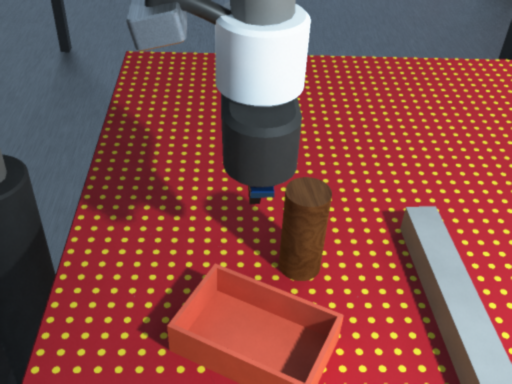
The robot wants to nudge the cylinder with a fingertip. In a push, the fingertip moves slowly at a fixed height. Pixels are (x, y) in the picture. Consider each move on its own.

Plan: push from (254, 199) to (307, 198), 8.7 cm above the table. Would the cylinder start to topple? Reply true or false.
true

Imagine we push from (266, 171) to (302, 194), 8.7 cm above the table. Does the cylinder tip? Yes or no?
Yes

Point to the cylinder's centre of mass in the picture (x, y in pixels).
(303, 230)
